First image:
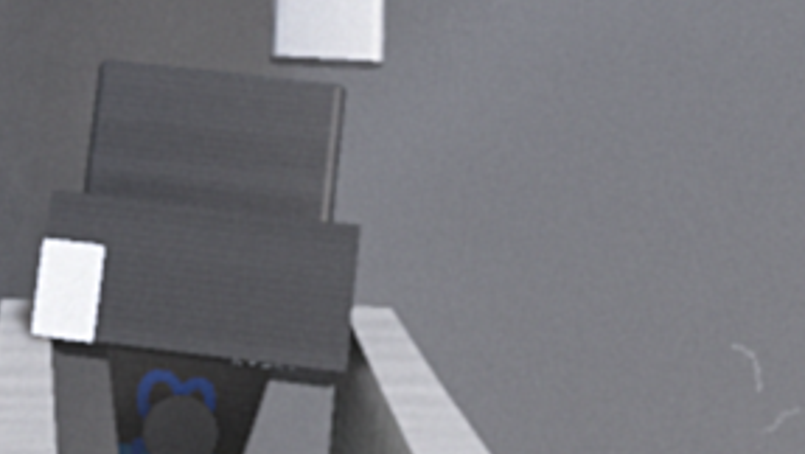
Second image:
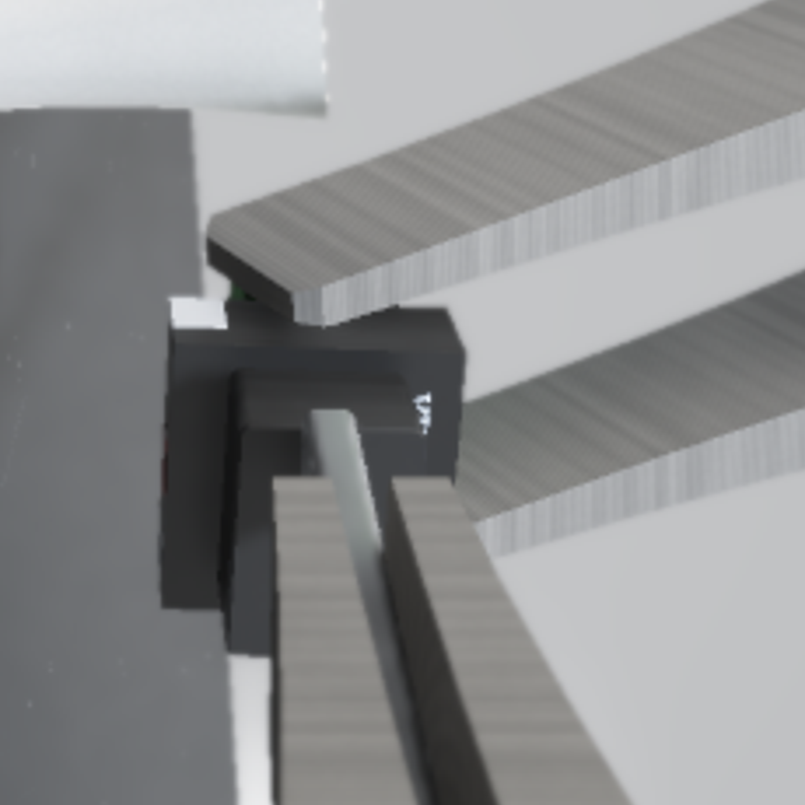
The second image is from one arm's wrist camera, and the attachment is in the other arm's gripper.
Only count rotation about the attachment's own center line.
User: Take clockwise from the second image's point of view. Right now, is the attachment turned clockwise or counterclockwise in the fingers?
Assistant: clockwise
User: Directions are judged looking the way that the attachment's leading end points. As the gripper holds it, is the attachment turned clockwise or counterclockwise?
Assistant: counterclockwise
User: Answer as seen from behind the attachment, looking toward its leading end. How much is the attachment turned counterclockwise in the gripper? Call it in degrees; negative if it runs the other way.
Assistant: 7.3
